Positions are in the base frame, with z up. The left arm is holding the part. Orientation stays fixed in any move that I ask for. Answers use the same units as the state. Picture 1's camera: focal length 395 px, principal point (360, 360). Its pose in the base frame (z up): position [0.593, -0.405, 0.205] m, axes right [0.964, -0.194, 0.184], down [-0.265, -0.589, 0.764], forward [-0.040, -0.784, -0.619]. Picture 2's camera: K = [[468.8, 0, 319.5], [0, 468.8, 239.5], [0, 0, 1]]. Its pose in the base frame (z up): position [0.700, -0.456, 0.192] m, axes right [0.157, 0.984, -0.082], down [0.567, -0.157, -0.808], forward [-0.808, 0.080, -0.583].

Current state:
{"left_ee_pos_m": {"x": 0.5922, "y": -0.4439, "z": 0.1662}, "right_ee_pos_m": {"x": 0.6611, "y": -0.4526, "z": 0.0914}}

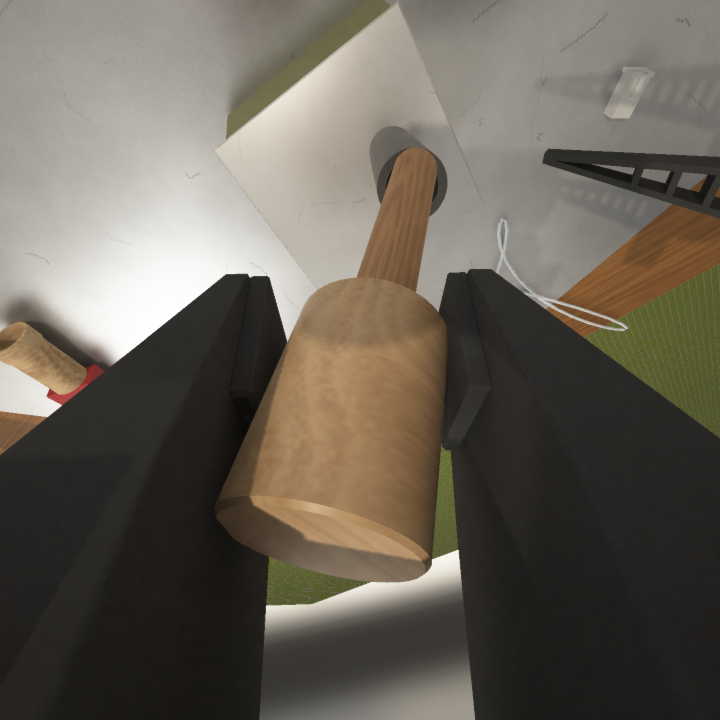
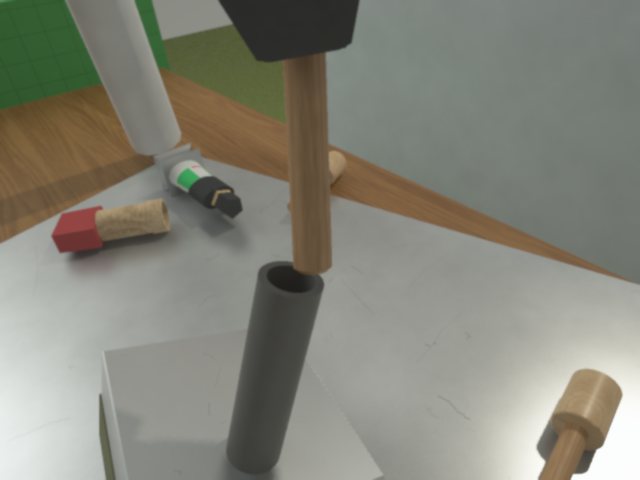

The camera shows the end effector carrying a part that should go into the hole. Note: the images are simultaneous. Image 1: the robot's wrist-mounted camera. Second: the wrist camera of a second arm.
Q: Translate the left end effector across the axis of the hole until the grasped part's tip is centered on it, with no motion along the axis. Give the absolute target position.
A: {"x": 0.5910, "y": -0.4482, "z": 0.1675}
